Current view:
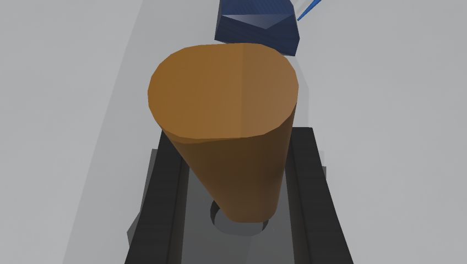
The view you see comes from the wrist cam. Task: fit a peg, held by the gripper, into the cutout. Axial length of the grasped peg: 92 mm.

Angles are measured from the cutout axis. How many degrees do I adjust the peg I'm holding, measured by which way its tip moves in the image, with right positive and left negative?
-5°

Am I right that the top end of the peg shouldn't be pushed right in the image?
No

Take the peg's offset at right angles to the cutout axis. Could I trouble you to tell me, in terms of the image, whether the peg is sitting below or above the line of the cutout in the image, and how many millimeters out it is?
Above, 2 mm

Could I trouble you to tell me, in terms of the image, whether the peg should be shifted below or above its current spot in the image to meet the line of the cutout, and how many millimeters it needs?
Below, 2 mm

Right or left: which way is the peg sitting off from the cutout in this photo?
right

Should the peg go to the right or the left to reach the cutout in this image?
The left

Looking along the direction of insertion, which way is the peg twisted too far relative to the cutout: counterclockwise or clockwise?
counterclockwise
